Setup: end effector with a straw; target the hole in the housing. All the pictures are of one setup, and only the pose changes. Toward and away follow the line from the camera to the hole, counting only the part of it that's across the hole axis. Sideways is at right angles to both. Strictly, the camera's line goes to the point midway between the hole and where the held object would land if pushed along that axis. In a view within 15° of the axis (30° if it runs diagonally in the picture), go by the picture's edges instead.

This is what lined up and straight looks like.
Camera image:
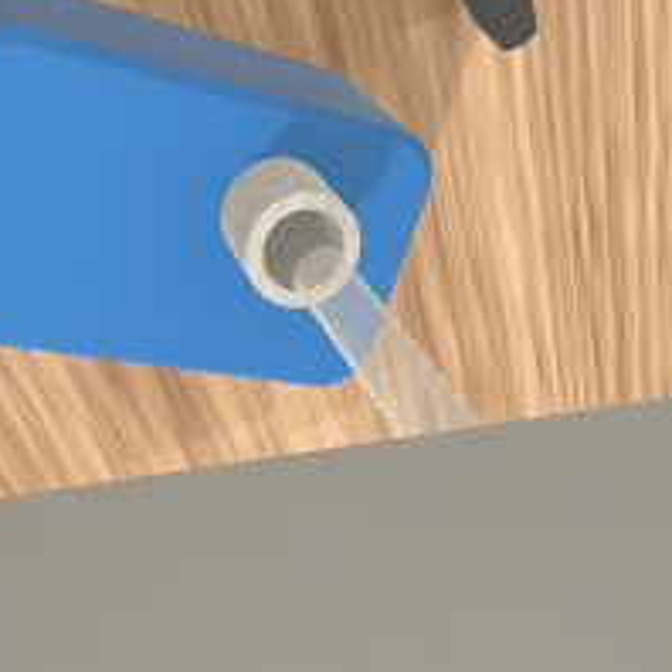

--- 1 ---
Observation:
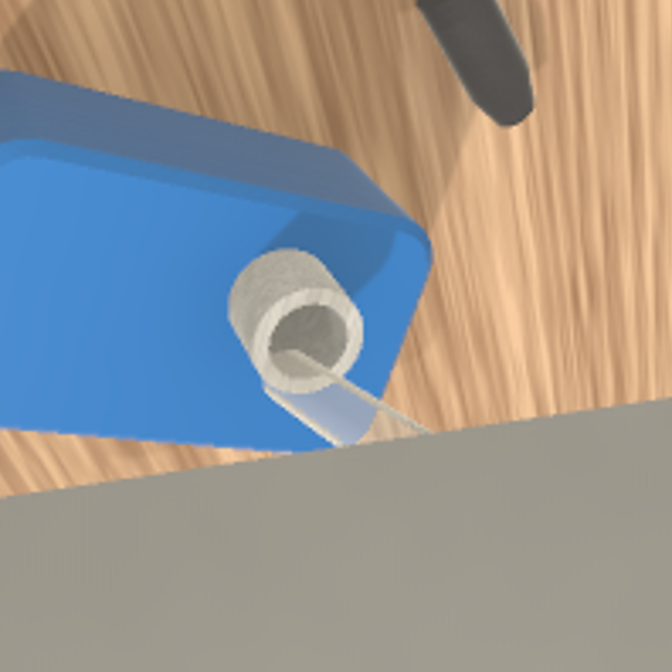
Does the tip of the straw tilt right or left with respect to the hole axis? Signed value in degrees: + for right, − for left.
-12

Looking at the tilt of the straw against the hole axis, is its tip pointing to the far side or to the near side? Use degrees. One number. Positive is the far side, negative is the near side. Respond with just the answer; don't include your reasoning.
+9

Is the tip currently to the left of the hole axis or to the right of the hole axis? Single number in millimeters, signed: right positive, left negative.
-4.8

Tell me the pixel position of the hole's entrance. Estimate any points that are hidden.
(308, 342)

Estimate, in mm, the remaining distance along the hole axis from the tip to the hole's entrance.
5.3 mm

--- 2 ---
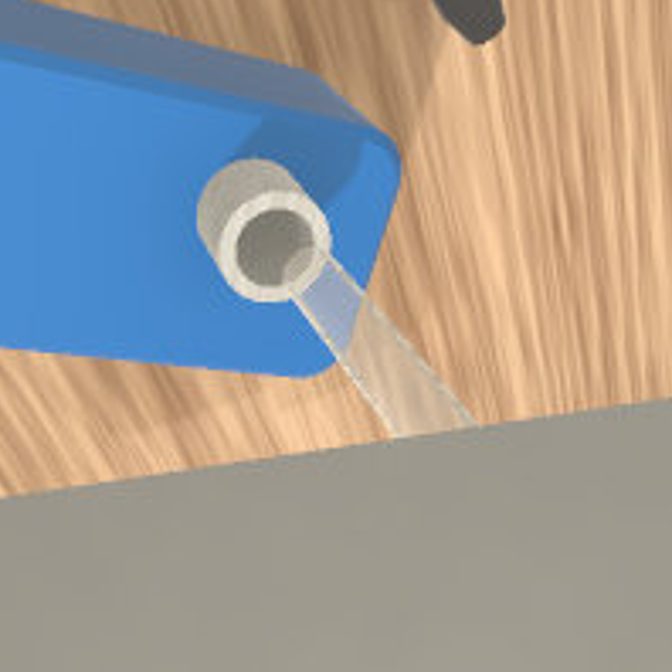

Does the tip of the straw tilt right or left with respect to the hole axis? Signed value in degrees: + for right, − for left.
-2

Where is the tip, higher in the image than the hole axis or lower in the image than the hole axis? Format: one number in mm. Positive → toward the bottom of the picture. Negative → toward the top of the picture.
-2.2

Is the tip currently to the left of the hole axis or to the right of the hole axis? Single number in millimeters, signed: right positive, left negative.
+0.7

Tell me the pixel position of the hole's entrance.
(275, 248)

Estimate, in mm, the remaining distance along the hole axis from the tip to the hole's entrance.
13.2 mm

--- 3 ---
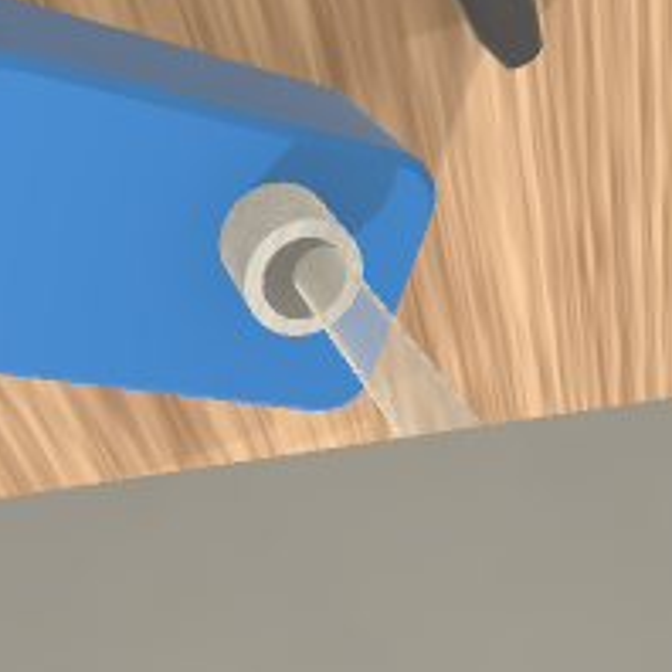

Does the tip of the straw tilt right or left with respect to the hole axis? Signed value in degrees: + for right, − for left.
0

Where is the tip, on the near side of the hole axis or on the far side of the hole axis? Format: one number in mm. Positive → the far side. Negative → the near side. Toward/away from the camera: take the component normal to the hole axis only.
-0.4

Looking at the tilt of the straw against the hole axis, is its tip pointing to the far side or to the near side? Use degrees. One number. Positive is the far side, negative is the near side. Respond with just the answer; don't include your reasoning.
0

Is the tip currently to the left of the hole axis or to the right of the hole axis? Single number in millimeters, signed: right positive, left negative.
+2.1

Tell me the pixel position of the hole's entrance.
(304, 279)

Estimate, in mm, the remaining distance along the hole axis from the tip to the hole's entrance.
1.9 mm

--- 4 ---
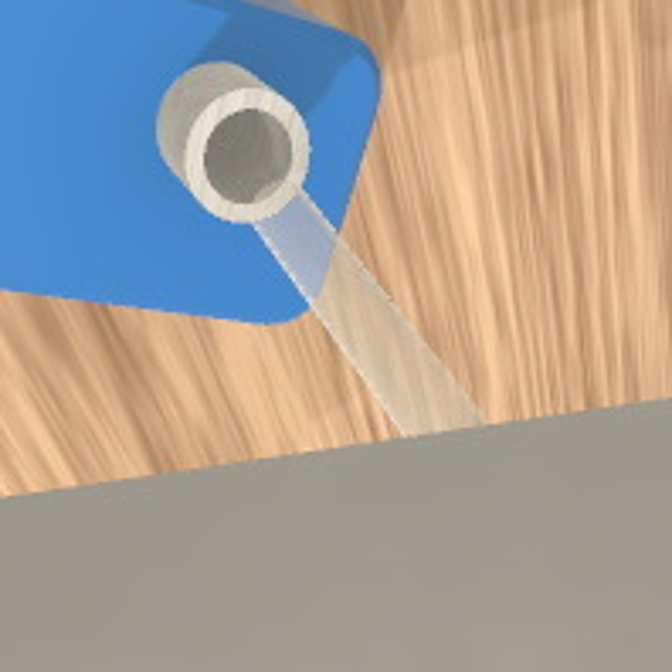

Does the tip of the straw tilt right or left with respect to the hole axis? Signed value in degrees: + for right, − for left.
-2

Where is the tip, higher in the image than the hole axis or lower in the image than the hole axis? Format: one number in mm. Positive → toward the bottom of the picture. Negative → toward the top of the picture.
+3.7

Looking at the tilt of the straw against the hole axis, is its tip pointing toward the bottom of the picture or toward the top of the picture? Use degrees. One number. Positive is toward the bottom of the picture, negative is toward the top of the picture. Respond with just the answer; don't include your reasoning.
-11

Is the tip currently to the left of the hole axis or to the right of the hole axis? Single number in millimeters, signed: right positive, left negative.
+0.8

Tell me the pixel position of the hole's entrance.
(248, 157)

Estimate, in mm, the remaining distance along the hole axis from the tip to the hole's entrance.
7.8 mm

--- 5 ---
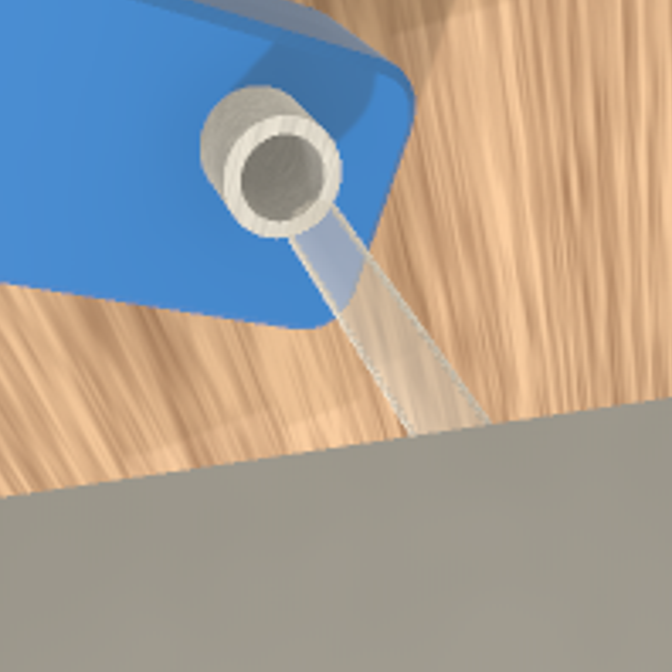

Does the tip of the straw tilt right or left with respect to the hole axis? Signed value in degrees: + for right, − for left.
-1

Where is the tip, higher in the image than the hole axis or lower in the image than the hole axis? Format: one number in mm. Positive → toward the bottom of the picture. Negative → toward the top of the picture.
+1.9

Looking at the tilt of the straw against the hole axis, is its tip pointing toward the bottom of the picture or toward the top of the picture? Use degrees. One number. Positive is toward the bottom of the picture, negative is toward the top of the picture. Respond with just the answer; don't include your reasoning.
-6

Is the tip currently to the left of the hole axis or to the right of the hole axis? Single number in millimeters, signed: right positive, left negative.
+0.4

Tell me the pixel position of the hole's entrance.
(283, 179)

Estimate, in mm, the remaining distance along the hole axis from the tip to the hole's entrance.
11.8 mm
